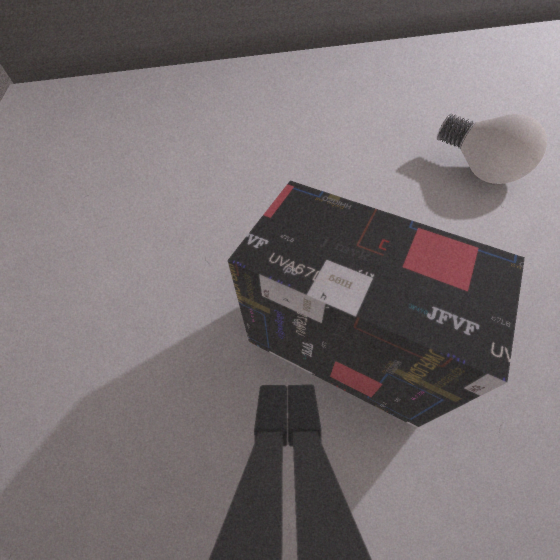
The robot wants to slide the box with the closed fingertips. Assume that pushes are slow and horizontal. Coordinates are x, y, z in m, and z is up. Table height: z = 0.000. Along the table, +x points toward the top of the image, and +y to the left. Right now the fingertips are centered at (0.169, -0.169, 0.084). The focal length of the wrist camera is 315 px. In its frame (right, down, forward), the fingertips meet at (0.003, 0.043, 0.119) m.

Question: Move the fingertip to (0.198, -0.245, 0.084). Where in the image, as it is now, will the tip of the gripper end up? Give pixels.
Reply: (464, 321)

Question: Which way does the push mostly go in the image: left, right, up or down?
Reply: right

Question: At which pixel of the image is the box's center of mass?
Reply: (356, 309)

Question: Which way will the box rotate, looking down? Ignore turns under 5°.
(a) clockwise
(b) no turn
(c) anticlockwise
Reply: c

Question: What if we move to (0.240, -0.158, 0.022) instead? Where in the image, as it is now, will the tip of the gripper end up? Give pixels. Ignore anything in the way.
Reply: (269, 307)

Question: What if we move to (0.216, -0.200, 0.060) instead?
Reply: (344, 312)

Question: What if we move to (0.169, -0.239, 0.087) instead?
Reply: (476, 389)

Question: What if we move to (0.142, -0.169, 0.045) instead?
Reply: (288, 480)
